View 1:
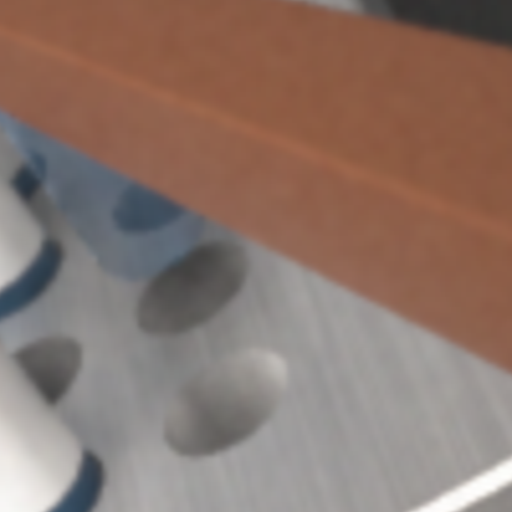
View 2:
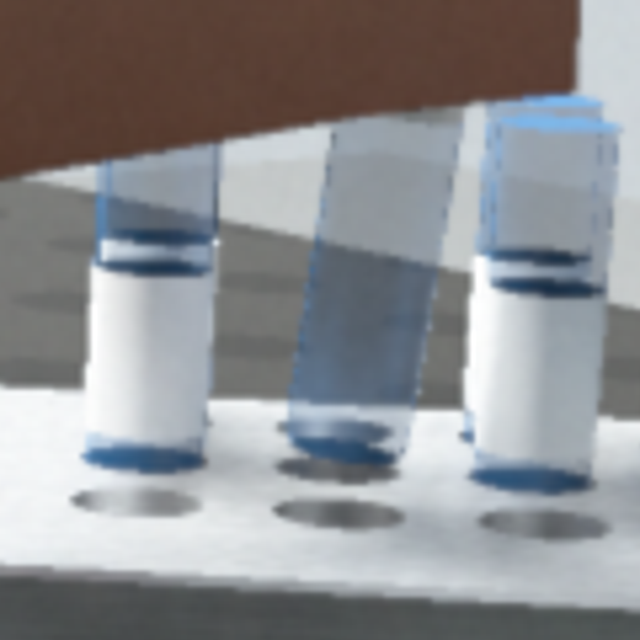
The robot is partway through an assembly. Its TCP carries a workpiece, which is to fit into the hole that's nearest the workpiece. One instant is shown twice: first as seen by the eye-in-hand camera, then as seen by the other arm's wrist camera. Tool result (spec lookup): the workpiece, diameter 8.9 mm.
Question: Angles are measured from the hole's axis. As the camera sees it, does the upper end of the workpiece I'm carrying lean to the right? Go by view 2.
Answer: Yes
